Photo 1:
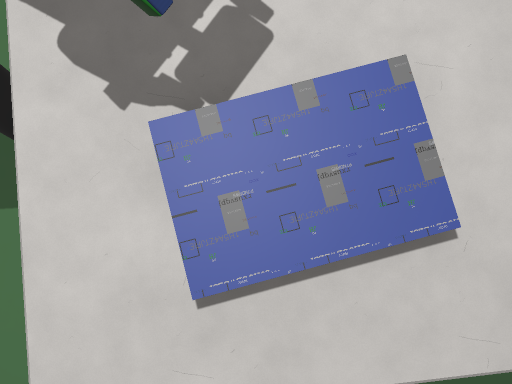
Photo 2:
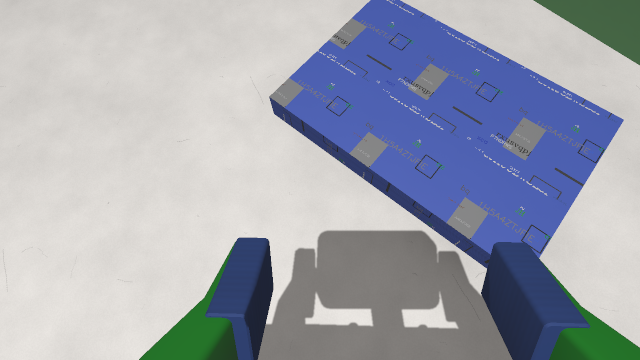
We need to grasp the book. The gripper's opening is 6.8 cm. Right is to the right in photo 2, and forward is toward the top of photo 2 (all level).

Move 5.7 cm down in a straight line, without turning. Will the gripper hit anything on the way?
No.
